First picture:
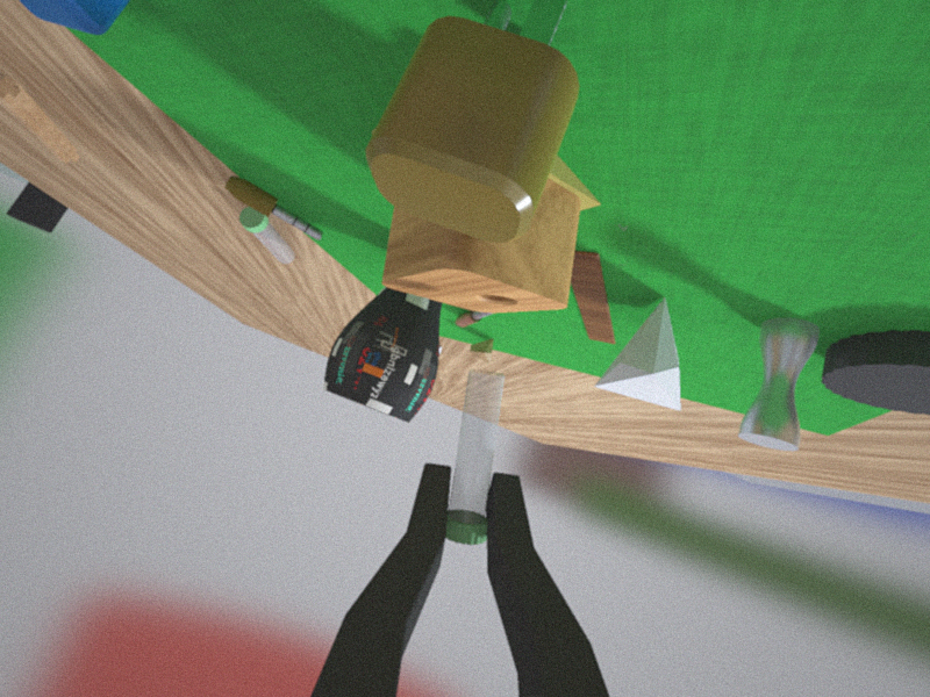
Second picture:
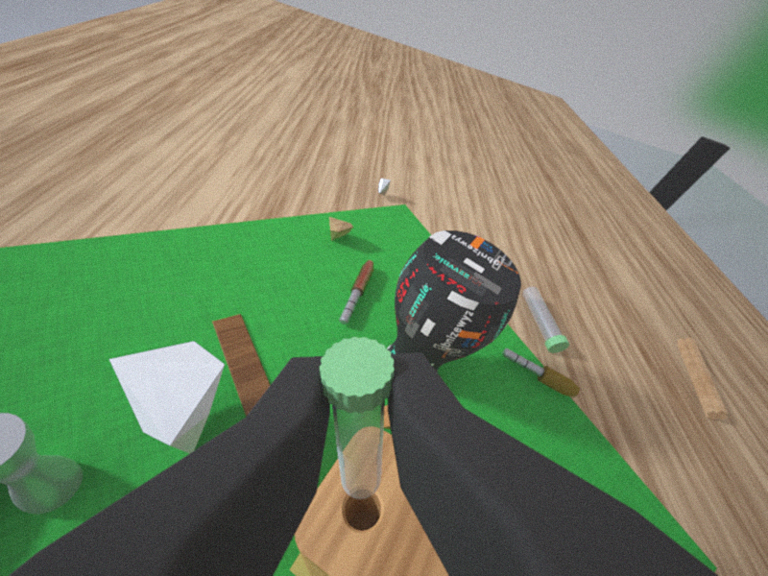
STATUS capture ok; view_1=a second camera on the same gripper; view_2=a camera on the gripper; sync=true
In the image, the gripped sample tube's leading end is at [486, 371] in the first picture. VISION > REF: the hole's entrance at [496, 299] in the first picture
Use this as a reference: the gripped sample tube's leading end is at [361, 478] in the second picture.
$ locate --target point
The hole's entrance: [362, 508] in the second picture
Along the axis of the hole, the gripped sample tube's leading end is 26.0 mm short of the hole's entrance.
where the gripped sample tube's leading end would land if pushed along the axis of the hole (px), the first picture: [497, 300]
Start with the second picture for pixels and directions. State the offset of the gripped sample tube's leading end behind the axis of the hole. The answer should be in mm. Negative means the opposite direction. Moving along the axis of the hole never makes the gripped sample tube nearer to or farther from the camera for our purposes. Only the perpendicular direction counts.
0
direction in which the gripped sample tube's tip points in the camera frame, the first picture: [0.14, -0.99, 0.07]
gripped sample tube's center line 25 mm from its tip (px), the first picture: [476, 442]
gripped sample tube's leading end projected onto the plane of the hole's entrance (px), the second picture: [362, 508]
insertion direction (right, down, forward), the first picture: [0.15, -0.99, 0.07]
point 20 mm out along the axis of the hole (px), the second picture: [362, 485]
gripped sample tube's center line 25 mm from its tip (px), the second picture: [359, 439]
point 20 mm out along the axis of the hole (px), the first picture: [488, 354]
